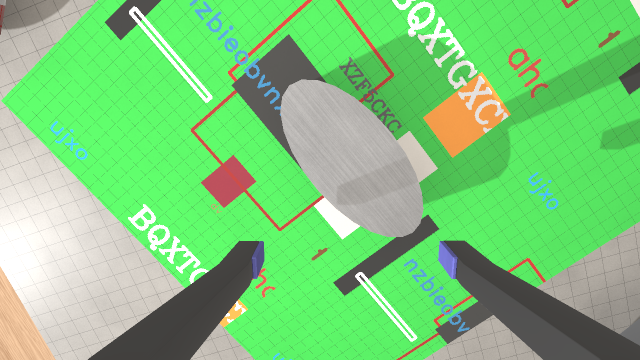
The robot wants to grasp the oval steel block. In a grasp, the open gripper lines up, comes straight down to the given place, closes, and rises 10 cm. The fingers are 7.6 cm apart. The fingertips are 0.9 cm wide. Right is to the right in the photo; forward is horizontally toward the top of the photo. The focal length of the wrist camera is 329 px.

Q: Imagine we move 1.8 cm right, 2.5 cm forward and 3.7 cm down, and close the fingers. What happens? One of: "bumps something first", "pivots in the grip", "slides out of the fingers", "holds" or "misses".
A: bumps something first

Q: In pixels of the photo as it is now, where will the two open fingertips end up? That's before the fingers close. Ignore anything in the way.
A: (309, 177) and (453, 176)

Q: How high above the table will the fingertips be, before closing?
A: 2.1 cm

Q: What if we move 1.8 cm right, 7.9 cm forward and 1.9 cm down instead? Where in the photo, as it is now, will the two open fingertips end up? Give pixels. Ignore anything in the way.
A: (306, 66) and (479, 63)

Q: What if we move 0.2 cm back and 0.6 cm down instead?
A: (267, 249) and (433, 249)
